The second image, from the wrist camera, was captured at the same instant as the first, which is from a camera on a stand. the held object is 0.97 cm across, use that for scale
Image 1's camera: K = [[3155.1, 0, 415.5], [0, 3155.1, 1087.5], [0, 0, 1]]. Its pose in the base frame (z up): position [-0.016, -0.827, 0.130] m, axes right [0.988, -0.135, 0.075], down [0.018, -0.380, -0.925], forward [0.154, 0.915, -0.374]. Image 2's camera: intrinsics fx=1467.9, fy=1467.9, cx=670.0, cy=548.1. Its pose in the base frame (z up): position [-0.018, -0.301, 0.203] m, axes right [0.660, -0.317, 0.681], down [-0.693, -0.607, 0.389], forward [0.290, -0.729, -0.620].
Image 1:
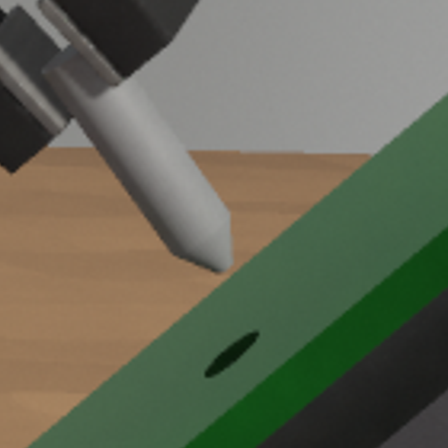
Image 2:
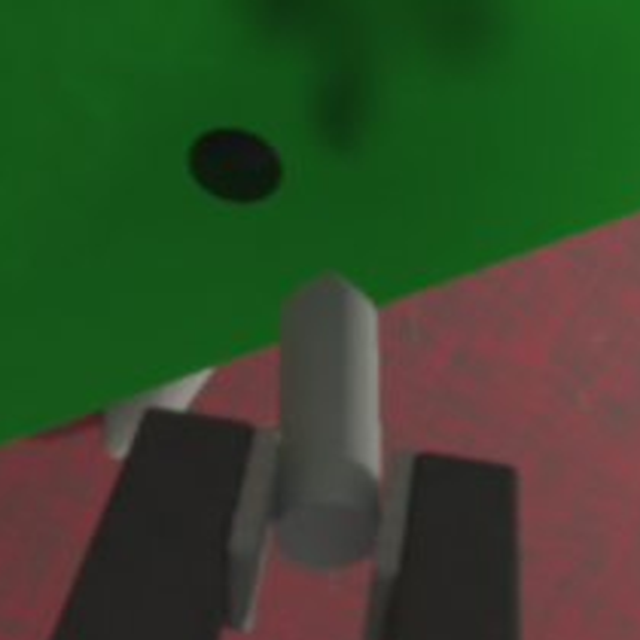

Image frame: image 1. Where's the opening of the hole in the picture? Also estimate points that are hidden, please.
[231, 354]

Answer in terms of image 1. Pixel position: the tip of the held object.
[225, 268]

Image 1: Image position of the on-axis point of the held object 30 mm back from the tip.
[93, 83]

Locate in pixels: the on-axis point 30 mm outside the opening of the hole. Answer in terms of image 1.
[95, 183]

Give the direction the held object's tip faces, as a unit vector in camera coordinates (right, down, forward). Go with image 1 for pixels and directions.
[0.55, 0.70, 0.45]

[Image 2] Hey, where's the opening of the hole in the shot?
[235, 166]

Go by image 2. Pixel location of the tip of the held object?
[329, 281]

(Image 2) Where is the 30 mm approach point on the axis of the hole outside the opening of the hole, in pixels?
[202, 361]

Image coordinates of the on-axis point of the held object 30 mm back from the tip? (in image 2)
[327, 495]

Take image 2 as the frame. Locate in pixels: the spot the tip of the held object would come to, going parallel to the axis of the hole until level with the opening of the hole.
[336, 210]

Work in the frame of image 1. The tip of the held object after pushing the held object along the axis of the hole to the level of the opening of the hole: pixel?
[278, 335]

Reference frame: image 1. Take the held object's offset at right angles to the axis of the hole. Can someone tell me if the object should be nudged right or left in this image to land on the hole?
It should be nudged left.

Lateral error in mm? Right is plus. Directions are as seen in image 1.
6.7 mm

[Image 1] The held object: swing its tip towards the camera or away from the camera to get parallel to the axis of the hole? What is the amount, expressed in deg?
Towards, 2°

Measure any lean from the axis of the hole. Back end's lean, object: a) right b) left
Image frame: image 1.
a

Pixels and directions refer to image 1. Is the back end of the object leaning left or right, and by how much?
Right, 3°

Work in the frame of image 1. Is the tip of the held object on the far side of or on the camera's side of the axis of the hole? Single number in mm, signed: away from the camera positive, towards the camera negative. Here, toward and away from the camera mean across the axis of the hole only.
-9.5
